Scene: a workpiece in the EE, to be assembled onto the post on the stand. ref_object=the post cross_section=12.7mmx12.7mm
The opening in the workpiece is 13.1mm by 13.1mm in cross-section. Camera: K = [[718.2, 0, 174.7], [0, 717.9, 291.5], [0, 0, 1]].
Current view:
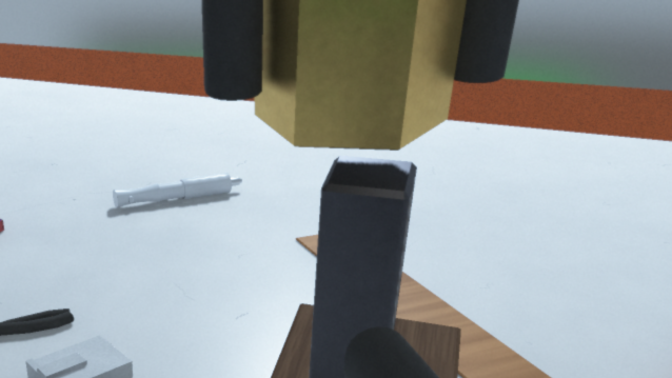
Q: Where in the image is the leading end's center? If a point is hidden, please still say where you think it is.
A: [348, 118]
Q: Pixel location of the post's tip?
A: [370, 172]
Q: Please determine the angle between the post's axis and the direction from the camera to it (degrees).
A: 66.6
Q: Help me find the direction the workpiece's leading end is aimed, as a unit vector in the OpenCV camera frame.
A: [0.05, 0.84, 0.54]
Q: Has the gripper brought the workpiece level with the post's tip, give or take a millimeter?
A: no
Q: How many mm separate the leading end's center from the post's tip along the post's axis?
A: 7 mm
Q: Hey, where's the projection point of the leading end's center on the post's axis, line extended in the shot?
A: [375, 129]
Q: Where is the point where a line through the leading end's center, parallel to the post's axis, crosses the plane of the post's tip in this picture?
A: [344, 160]
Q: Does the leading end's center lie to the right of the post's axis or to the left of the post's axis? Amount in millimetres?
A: 4 mm left
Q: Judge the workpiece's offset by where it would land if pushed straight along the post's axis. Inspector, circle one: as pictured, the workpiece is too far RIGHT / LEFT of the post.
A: Left
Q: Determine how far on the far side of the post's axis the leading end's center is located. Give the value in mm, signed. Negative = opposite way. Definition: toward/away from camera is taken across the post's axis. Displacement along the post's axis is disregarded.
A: 4
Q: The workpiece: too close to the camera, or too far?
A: Too far
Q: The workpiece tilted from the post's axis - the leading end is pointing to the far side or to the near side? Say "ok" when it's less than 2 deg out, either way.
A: ok
